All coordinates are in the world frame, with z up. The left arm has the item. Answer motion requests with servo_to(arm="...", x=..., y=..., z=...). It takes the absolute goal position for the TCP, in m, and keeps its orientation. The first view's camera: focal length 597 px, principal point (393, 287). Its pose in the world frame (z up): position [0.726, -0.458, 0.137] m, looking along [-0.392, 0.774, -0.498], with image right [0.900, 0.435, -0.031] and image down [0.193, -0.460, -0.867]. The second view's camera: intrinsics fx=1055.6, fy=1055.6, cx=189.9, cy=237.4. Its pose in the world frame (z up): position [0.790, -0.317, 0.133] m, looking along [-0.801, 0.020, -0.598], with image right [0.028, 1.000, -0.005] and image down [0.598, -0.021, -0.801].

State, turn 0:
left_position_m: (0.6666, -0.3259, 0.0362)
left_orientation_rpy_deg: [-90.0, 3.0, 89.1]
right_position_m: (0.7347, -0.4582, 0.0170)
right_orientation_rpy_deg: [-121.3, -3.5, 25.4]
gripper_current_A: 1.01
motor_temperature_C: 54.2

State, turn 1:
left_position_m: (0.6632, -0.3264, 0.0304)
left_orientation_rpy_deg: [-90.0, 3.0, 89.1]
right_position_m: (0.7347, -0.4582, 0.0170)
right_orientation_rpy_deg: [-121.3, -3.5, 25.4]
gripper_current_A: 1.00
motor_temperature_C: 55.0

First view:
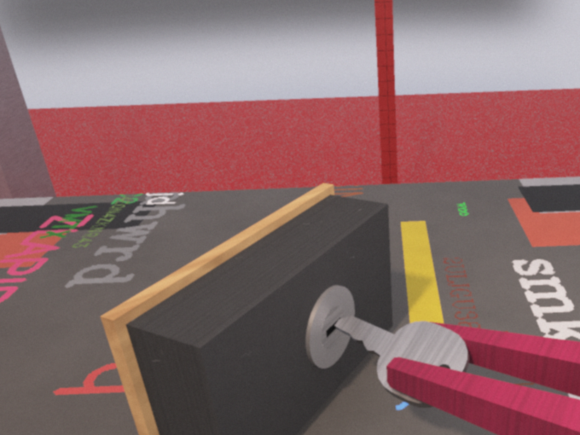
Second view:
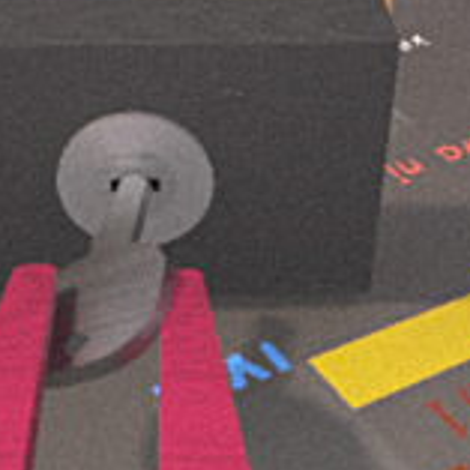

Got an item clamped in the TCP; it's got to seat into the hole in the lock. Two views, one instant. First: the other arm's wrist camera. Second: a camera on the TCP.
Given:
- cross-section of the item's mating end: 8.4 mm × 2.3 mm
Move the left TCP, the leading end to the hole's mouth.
servo_to(arm="left", x=0.6611, y=-0.3258, z=0.0283)
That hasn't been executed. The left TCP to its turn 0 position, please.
servo_to(arm="left", x=0.6666, y=-0.3259, z=0.0362)
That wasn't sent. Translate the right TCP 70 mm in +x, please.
servo_to(arm="right", x=0.8047, y=-0.4582, z=0.0170)
